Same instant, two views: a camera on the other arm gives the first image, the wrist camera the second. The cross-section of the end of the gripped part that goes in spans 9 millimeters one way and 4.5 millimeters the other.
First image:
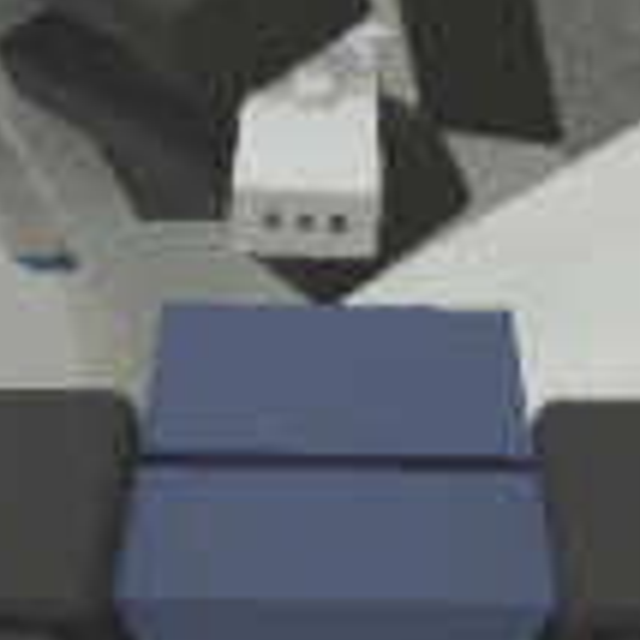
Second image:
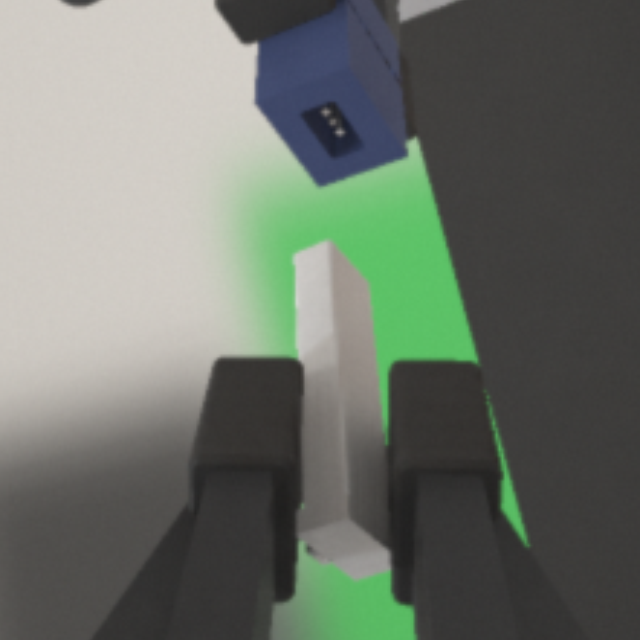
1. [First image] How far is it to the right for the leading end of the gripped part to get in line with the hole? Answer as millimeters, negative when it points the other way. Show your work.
Tip at (304, 222), hole at (335, 422)
Gap along the axis ≈ 22.5 mm
Pushed straight in, it lands at (294, 430)
Its miss has a component of 40.8 px to the left
Scale that way ≈ 19.86 px/mm
Offset = 40.8 / 19.86 = 2.1 mm
So: 2.1
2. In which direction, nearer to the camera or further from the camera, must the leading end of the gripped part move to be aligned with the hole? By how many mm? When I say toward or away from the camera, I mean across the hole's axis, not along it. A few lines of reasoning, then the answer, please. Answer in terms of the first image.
The first image: tip at (304, 222), hole at (335, 422)
The second image: tip at (332, 267), hole at (333, 130)
Let g be the gap along the axis, d the offset away from the first image's camera, and s the offset to the right in the first image
s ≈ -2.1 mm
In the first image it looks 11.4 mm out along the axis: 0.53 g - 0.85 d - 0.01 s = 11.4
In the second image it looks -0.4 mm across the axis (right is positive): 0.89 d + 0.45 s = -0.4
Solving: g = 22.5 mm, d = 0.6 mm
So: 0.6 mm nearer
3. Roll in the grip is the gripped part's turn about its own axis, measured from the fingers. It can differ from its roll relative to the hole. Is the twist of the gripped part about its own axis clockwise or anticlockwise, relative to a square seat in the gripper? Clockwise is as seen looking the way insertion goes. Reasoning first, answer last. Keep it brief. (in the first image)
Across its tip, its midline runs from (230, 218) to (378, 226)
Square in the fingers, that would run from (238, 252) to (371, 192)
So it's rolled about 29° anticlockwise
So: anticlockwise
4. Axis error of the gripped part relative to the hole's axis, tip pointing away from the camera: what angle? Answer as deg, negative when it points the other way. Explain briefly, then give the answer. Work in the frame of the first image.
Tip at (304, 222)
20 mm back along its center line: (310, 102)
If it were straight, that would be at (310, 90)
The difference has a component of 12.2 px further from the camera
At about 13.29 px/mm, that's 12.2 / 13.29 = 0.9 mm
Its rear end leans asin(0.9 / 20) = 3° that way, so its tip points nearer to the camera
So: -3
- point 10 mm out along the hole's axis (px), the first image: (337, 320)
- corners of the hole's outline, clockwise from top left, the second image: (298, 113), (333, 99), (366, 147), (332, 160)
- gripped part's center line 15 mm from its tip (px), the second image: (341, 394)
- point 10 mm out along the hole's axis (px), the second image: (334, 191)
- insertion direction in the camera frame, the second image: [-0.02, -0.65, 0.76]
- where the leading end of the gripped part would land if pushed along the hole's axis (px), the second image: (329, 118)
